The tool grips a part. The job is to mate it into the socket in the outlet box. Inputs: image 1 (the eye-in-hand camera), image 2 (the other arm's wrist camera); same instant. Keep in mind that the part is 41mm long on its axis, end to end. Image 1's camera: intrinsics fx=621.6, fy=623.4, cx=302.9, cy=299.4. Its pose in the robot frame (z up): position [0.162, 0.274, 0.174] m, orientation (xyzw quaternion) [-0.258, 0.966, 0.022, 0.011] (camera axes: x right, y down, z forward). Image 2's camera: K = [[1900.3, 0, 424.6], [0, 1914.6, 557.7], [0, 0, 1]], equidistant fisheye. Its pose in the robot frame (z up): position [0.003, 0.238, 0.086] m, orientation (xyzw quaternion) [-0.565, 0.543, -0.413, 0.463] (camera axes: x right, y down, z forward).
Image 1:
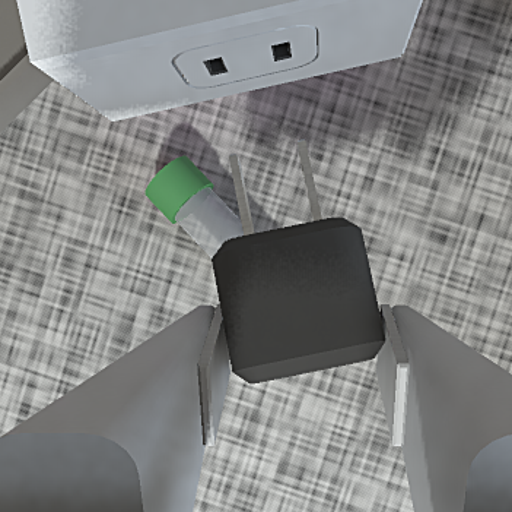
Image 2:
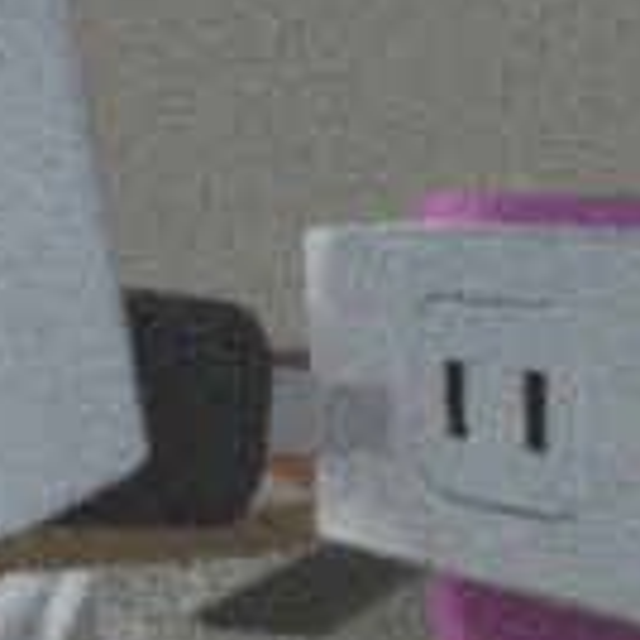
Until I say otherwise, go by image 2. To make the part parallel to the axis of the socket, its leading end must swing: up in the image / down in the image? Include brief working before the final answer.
Leading end at (349, 411)
20 mm back along its center line: (170, 404)
If it were straight, that would be at (170, 440)
The difference has a component of 35.3 px up in the image
At about 11.17 px/mm, that's 35.3 / 11.17 = 3.2 mm
Its rear end leans asin(3.2 / 20) = 9° that way, so its leading end points down in the image
So: Up
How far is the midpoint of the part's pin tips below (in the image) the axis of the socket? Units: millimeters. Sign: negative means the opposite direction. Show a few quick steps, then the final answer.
Leading end at (349, 411), socket at (494, 405)
Gap along the axis ≈ 18.1 mm
Pushed straight in, it lands at (494, 389)
Its miss has a component of 15.5 px up in the image
Scale that way ≈ 9.89 px/mm
Offset = 15.5 / 9.89 = 1.6 mm
So: -1.6
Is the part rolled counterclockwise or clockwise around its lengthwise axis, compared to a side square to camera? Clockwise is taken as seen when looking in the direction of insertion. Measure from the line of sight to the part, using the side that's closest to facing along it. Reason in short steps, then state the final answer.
Across its leading end, its midline runs from (346, 444) to (353, 379)
Square to the camera, that would run from (348, 444) to (351, 378)
So it's rolled about 6° clockwise
So: Clockwise
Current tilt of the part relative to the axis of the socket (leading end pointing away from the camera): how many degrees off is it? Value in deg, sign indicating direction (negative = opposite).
2
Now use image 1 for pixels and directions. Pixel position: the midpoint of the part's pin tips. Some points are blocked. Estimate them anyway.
(268, 152)
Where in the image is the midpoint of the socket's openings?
(248, 59)
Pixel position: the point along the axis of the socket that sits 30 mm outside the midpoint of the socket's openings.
(281, 216)
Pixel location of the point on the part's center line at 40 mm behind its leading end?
(311, 364)
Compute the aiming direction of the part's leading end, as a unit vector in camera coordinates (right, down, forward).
[-0.20, -0.97, 0.13]
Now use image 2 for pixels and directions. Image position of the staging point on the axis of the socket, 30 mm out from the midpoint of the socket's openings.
(245, 445)
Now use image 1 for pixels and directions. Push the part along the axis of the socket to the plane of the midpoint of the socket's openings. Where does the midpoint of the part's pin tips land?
(247, 56)
